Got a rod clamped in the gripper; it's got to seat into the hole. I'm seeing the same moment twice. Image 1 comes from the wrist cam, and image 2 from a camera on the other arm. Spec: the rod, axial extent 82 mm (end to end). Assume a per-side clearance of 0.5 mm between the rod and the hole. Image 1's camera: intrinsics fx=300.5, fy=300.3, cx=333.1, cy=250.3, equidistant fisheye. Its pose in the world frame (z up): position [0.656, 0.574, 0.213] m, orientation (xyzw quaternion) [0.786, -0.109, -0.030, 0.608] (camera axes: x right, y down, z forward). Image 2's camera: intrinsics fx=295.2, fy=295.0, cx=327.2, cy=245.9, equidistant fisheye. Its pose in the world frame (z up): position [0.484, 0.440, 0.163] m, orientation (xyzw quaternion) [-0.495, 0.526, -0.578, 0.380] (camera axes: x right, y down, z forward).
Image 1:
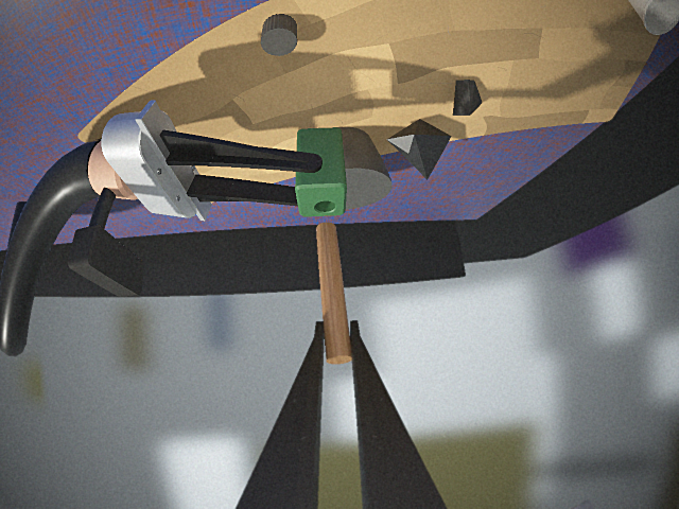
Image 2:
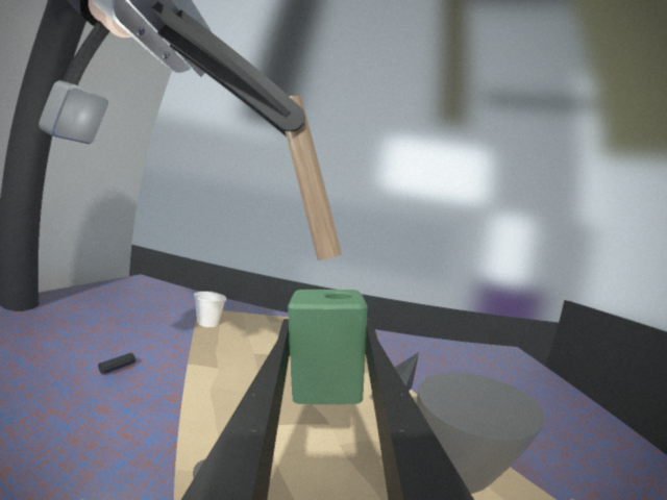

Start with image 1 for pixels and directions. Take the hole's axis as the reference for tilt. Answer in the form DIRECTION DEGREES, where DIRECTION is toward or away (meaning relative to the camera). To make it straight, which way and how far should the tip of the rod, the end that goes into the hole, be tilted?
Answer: toward 14

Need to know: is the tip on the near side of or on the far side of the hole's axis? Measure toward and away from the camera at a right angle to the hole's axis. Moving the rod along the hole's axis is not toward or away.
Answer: near side

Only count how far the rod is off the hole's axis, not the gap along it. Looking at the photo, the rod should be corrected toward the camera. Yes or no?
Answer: No

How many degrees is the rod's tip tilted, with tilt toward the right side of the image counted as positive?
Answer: -2°

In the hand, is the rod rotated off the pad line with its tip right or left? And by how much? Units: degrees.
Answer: 4 degrees left

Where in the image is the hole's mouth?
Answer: [325, 207]

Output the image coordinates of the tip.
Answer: [326, 229]

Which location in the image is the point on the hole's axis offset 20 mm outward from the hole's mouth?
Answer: [326, 234]

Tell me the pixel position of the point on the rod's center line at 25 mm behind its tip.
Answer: [329, 261]

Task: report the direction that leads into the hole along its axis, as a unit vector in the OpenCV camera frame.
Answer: [-0.05, -0.90, 0.42]

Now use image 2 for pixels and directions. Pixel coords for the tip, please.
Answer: [329, 257]

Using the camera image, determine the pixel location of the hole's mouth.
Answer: [338, 295]

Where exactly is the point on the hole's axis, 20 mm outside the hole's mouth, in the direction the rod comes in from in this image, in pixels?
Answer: [339, 254]

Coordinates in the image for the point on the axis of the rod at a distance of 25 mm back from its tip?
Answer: [316, 206]

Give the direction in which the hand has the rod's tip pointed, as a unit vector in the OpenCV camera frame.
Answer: [0.24, 0.97, 0.04]

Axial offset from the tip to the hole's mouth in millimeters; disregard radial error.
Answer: 19 mm

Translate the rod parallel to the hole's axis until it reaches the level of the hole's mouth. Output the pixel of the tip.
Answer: [329, 295]

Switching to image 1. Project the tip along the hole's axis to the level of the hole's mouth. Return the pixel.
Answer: [325, 203]

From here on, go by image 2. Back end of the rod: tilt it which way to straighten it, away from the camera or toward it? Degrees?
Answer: Toward the camera, 2°

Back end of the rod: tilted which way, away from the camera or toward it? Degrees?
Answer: Away from the camera, 2°
